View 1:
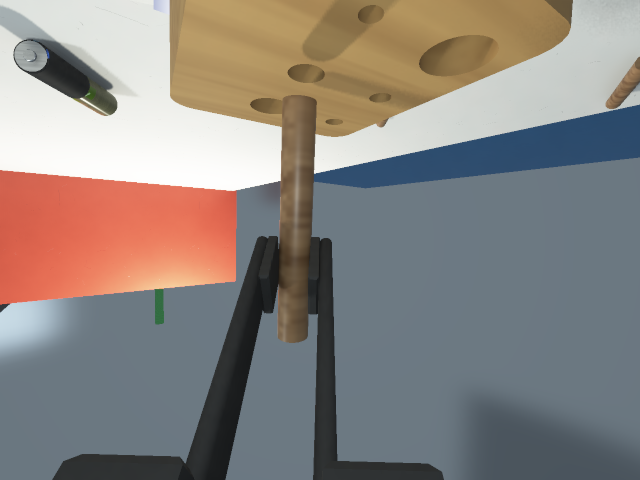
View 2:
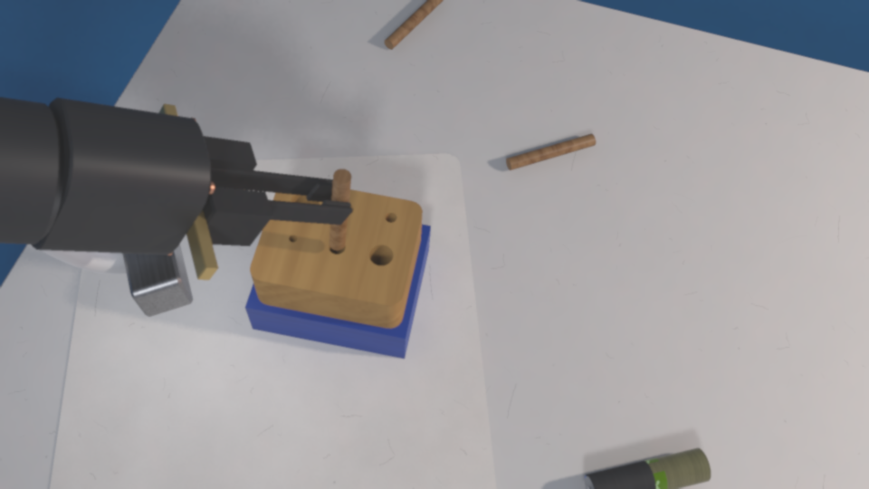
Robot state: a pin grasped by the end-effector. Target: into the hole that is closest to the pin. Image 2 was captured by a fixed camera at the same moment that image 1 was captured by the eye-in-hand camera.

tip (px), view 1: [299, 100]
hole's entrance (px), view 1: [306, 74]
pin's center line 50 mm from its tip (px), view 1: [293, 292]
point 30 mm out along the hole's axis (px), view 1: [303, 195]
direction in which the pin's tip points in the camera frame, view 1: [0.04, -0.99, -0.15]
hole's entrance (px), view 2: [337, 246]
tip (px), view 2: [337, 243]
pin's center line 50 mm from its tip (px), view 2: [341, 190]
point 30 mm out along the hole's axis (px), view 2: [333, 218]
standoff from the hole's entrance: 7 mm
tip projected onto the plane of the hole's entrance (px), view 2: [337, 249]
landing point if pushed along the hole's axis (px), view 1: [300, 73]

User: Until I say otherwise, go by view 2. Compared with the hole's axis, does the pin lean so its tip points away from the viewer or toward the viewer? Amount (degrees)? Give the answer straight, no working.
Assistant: 0°

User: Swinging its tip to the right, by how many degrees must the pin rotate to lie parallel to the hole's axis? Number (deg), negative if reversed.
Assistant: 5

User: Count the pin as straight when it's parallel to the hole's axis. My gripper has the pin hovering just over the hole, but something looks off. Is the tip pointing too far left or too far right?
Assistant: Too far left.

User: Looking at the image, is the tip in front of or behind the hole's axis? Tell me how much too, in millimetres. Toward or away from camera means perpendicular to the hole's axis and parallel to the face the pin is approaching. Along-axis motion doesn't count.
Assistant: in front, 1 mm
